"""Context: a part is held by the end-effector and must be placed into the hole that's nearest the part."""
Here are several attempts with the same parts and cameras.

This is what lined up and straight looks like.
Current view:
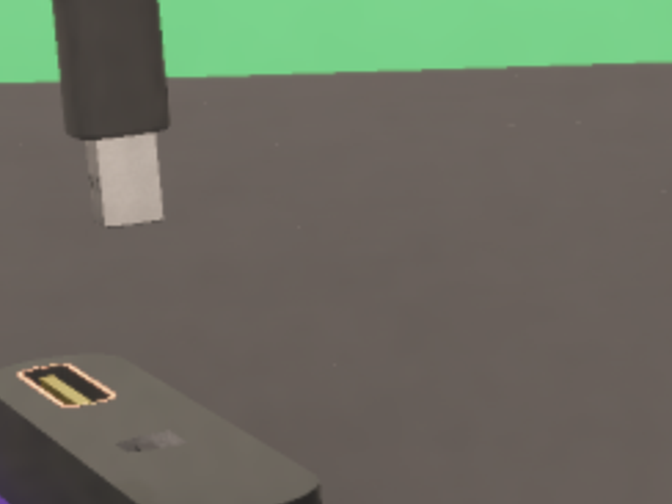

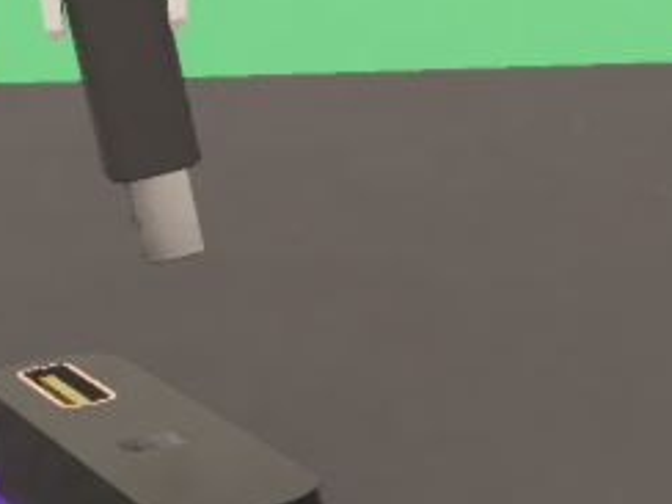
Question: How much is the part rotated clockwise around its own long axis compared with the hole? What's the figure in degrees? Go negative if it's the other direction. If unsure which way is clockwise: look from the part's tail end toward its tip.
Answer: 6

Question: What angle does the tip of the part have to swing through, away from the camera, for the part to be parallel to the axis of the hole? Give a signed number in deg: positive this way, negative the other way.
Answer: -2

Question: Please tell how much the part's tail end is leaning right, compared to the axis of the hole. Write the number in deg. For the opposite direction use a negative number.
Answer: -7

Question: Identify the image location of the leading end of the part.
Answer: (172, 254)

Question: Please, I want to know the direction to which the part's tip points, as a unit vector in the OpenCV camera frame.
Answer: [0.17, 0.97, 0.16]

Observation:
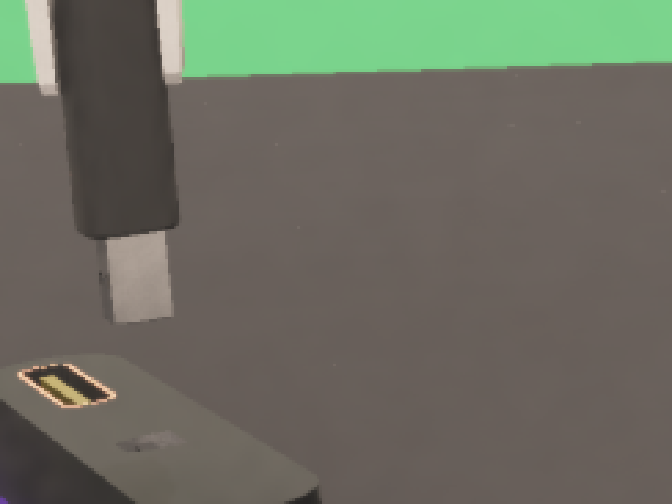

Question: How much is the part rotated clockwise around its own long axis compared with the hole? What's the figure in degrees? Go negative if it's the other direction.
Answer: 0

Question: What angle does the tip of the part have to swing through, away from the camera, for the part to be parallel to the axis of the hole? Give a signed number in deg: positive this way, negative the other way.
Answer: 0

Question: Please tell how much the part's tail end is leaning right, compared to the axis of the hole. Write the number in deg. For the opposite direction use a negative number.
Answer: 0

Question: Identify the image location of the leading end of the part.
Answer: (136, 317)

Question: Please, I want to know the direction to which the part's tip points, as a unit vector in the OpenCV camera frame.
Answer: [0.07, 0.99, 0.10]

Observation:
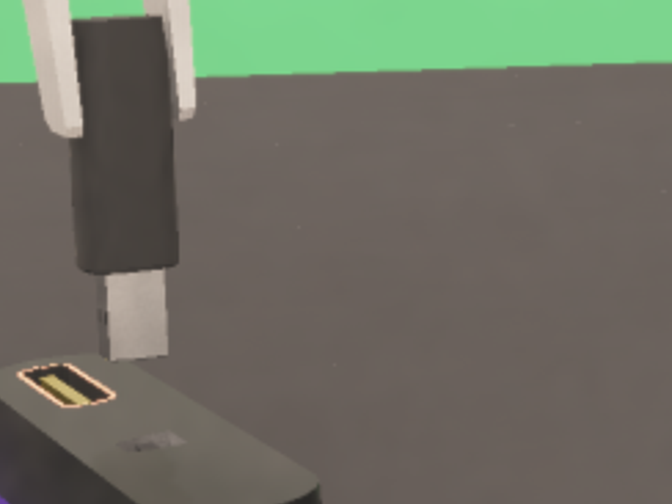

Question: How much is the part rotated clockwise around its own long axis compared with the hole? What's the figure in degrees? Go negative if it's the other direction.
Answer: 0

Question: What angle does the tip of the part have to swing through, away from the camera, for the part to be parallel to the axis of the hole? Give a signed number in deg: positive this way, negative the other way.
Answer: 2

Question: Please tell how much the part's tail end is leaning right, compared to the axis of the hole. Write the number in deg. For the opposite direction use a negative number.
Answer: 3

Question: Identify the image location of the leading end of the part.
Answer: (132, 355)

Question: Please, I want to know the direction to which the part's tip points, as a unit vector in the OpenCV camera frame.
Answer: [0.04, 1.00, 0.05]

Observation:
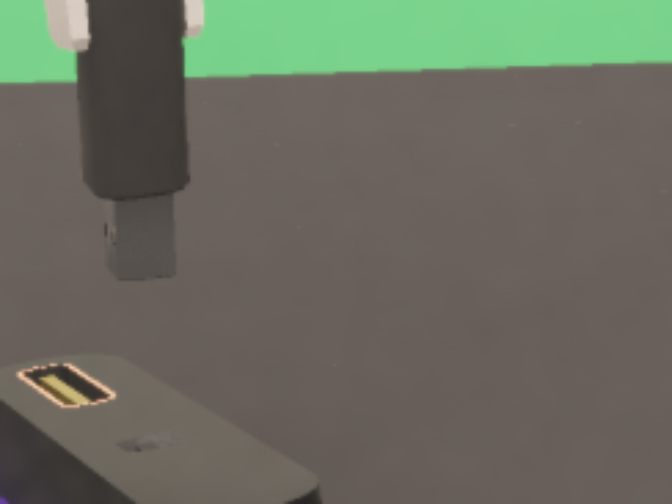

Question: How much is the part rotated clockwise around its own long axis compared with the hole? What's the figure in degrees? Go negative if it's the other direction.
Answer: 1

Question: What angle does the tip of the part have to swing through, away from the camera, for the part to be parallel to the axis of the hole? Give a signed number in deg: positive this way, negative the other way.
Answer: -10

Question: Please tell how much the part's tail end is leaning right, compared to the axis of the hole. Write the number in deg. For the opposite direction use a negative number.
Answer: 3

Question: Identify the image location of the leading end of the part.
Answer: (140, 270)

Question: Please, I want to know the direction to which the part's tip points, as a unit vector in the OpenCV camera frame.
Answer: [-0.03, 0.97, 0.26]

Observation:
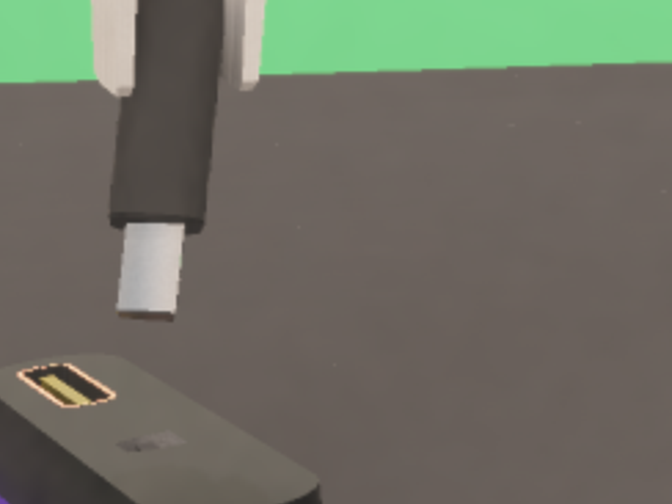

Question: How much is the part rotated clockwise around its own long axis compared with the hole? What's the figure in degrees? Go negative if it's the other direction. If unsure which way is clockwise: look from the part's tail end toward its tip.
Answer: 17

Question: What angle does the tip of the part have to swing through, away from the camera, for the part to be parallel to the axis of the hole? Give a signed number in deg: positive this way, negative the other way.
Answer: 19

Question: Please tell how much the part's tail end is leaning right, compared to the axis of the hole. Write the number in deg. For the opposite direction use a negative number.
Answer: 11

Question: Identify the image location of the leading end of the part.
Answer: (146, 316)

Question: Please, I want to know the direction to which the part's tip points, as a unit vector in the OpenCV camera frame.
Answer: [-0.03, 0.96, -0.26]

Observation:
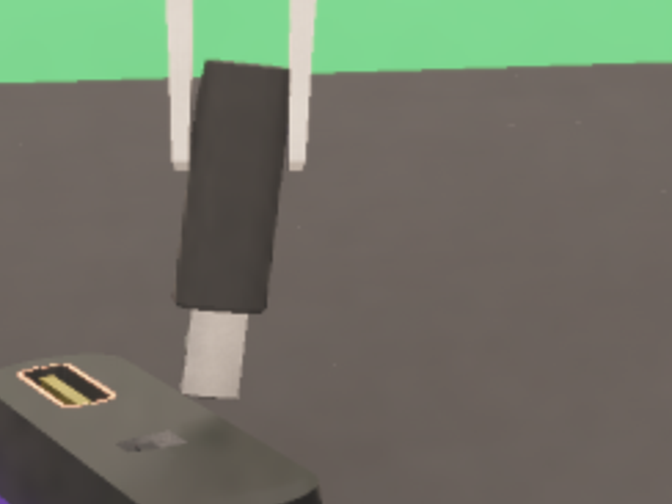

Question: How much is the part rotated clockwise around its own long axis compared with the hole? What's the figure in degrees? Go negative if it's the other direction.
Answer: 14

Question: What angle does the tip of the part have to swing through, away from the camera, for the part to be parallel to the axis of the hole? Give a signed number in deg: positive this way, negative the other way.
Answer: 4

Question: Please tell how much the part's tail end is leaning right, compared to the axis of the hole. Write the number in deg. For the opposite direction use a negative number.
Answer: 12

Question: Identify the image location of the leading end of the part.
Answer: (208, 394)

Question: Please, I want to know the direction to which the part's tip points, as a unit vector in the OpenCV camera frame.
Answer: [-0.11, 0.99, -0.02]

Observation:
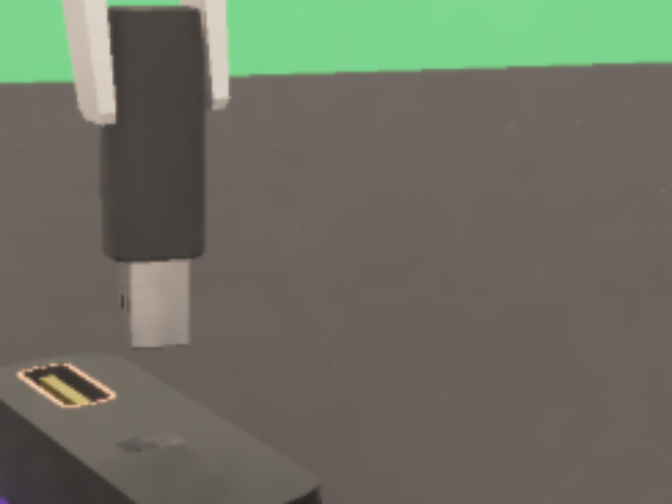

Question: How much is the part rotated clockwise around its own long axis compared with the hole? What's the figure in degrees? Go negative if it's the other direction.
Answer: 1

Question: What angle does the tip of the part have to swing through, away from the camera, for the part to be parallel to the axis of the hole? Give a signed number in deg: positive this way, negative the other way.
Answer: 1

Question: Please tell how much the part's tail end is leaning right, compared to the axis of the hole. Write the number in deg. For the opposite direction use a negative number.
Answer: 5

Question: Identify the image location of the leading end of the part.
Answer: (153, 343)

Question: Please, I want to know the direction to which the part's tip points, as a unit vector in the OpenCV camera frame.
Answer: [-0.01, 1.00, 0.05]
